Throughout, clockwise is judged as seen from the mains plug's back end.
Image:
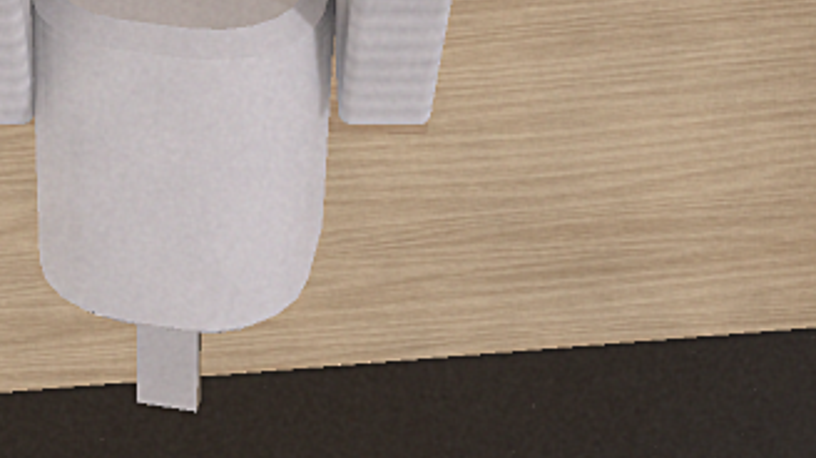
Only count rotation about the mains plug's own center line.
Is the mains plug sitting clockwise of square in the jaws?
yes
